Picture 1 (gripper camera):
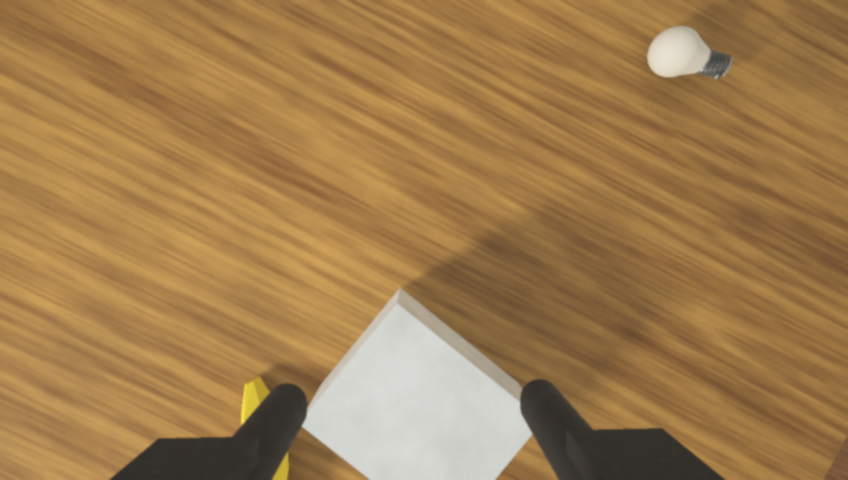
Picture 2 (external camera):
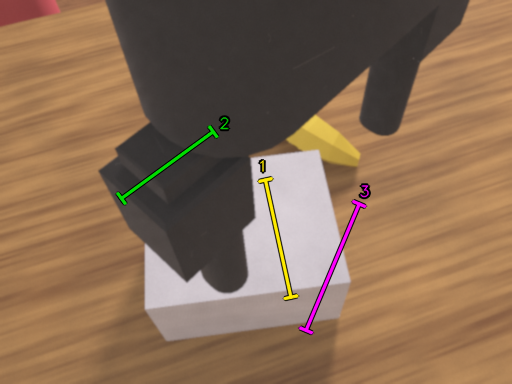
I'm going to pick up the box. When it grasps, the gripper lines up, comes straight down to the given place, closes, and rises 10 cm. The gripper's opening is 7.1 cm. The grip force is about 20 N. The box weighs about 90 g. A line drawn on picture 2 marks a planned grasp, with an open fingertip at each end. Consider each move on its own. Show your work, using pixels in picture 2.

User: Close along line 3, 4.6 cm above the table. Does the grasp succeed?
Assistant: Open fingertips: (306, 330) and (359, 204)
Way in: clear.
The fingers overlap it by 0.5 cm from their tips.
They meet a corner or a slope.
That's too steep for friction to hold.
Answer: No

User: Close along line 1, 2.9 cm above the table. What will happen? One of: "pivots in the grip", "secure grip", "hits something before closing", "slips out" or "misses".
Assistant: Open fingertips: (265, 180) and (290, 297)
Way in: a finger hits the box at (308, 288).
Answer: hits something before closing
